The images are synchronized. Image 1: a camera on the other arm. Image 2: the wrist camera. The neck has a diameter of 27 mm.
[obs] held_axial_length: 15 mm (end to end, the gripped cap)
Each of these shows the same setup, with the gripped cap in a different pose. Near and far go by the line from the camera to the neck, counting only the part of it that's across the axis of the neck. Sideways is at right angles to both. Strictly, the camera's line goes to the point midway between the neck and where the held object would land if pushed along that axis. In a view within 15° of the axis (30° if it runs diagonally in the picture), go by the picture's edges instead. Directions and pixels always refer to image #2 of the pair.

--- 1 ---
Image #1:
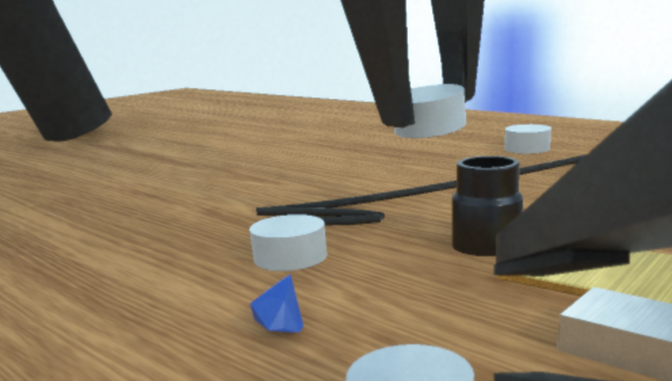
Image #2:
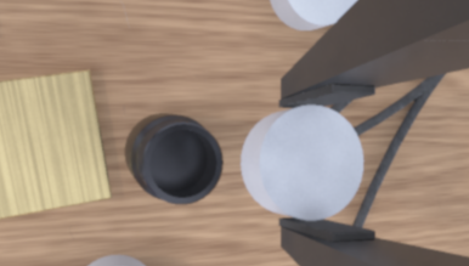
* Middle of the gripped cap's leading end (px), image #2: (289, 162)
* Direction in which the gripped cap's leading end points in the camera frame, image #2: [-0.26, 0.00, 0.96]

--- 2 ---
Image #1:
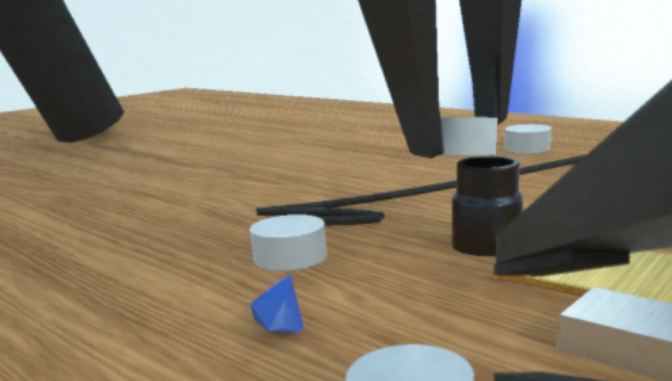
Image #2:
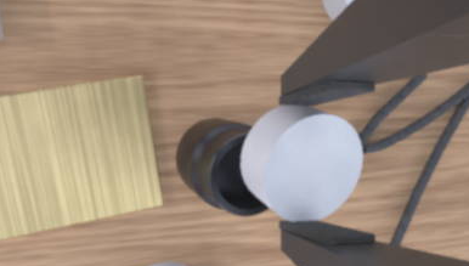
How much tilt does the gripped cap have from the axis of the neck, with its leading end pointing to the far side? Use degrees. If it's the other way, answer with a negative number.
-8
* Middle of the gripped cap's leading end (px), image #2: (287, 154)
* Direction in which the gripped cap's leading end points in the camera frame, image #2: [-0.35, -0.32, 0.88]

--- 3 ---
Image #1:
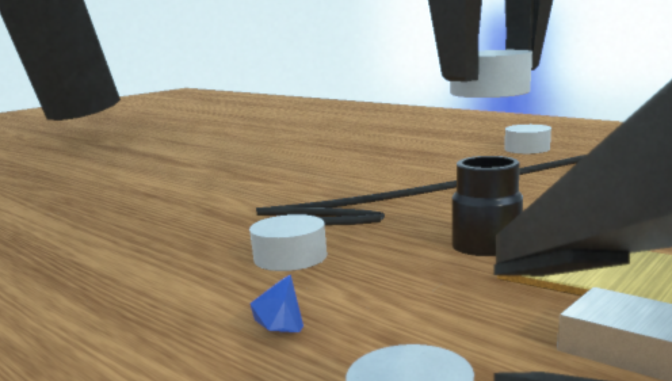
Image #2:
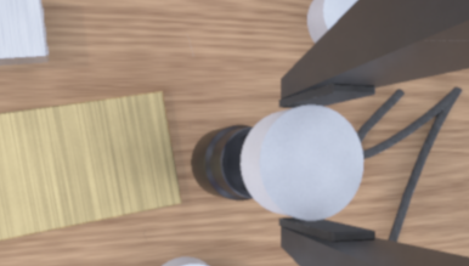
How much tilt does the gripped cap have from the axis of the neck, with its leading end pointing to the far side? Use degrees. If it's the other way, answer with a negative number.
0
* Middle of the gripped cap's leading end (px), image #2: (289, 162)
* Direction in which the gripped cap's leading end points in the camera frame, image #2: [-0.26, 0.00, 0.96]
